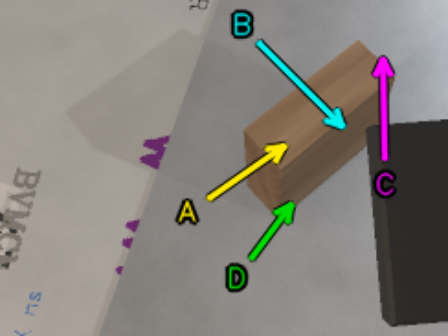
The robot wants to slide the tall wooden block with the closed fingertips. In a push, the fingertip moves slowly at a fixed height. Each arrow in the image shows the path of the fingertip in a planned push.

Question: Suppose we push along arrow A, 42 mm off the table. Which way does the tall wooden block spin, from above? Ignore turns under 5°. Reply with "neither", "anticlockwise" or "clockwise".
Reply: neither
